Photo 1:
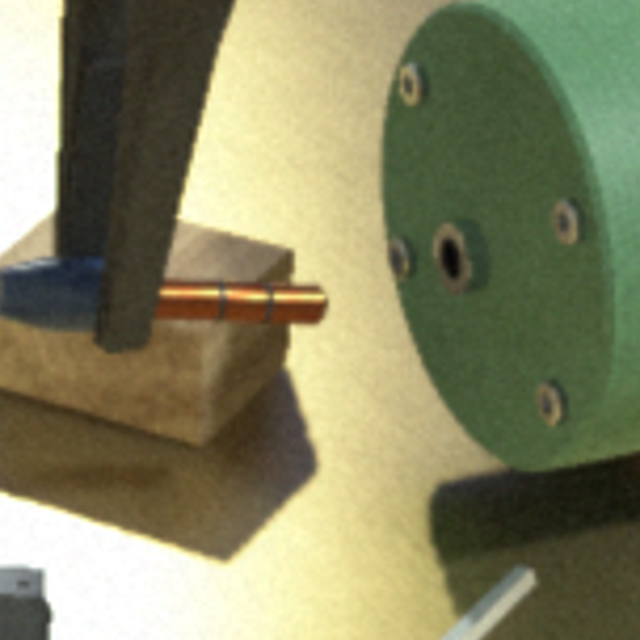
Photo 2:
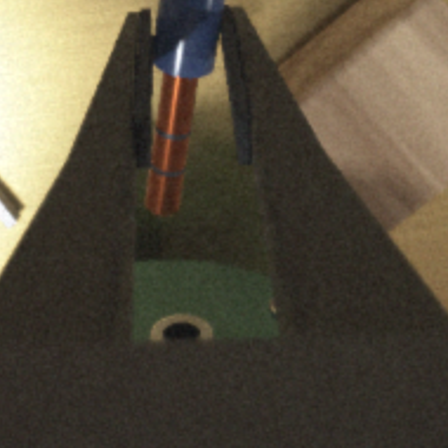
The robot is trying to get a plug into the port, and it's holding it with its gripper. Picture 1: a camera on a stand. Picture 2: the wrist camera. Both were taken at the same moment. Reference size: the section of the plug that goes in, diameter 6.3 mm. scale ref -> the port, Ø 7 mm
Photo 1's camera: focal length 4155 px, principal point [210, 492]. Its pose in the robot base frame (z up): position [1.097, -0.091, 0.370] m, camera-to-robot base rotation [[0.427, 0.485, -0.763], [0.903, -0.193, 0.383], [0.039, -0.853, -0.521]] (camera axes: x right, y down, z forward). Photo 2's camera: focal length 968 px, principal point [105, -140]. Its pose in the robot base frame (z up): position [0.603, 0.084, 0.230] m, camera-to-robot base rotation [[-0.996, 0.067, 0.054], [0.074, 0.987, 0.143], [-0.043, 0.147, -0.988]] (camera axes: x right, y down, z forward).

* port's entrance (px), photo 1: [451, 258]
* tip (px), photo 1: [322, 305]
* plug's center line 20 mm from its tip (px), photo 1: [197, 300]
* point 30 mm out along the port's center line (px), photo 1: [277, 292]
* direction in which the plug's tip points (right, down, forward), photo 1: [0.95, 0.02, 0.31]
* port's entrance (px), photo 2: [181, 333]
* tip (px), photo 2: [161, 208]
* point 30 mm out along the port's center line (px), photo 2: [170, 179]
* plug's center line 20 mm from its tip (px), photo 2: [175, 112]
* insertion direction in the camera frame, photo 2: [0.07, 0.99, 0.14]
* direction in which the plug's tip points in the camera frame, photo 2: [-0.11, 0.95, 0.29]
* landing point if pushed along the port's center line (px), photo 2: [169, 325]
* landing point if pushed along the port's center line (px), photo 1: [456, 279]
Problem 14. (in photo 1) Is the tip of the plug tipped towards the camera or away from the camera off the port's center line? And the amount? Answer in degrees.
5 deg towards
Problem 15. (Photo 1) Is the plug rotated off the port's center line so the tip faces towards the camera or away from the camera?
towards
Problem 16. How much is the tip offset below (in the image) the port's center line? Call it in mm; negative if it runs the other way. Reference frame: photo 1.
3.2
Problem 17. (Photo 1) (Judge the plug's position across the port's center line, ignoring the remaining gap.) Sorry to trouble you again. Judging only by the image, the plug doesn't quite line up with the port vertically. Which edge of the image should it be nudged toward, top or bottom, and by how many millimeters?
Top, 3.2 mm
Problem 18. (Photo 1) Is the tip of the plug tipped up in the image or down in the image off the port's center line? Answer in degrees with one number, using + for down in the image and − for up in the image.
13
